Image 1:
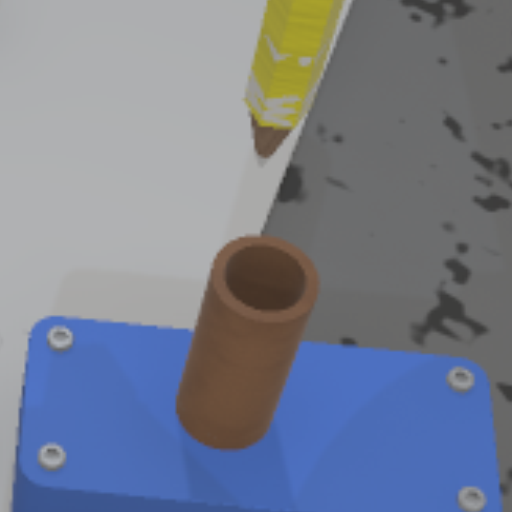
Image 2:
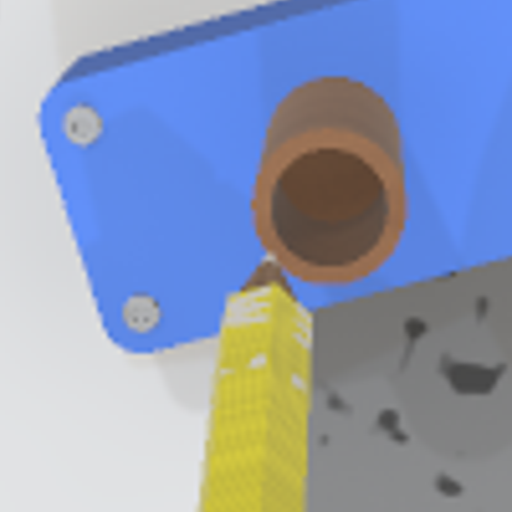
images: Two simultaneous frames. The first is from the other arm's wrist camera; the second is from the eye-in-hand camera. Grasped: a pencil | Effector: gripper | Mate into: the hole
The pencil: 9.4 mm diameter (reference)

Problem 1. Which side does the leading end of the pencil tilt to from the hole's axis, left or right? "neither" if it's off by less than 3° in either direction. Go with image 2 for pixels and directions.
neither
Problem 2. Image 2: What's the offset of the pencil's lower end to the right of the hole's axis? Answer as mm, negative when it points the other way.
-6
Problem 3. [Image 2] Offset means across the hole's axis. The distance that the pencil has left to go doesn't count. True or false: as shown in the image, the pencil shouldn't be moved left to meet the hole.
True
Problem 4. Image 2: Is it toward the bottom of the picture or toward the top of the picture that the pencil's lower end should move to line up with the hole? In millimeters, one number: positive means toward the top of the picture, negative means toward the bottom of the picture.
0
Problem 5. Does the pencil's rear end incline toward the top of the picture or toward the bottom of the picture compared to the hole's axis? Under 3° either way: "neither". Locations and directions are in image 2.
Down
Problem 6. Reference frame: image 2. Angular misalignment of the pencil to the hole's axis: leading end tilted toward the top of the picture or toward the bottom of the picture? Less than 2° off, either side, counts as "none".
Up
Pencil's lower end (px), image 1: (260, 164)
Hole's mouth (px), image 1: (265, 277)
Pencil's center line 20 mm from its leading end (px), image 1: (281, 87)
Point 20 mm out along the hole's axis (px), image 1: (291, 195)
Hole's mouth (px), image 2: (329, 208)
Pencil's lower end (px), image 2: (270, 258)
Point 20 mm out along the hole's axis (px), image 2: (326, 248)
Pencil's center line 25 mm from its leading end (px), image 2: (261, 368)
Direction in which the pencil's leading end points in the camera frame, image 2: [0.00, -0.59, 0.81]
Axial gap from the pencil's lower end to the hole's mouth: 25 mm
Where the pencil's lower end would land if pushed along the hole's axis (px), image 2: (278, 208)
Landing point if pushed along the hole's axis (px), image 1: (231, 266)
